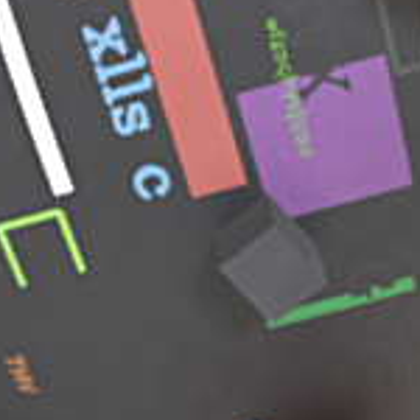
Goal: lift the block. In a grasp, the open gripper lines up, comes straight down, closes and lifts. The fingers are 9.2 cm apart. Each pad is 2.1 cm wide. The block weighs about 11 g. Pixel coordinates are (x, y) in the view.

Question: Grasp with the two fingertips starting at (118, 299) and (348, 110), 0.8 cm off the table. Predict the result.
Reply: It's held firmly, and lifts cleanly.
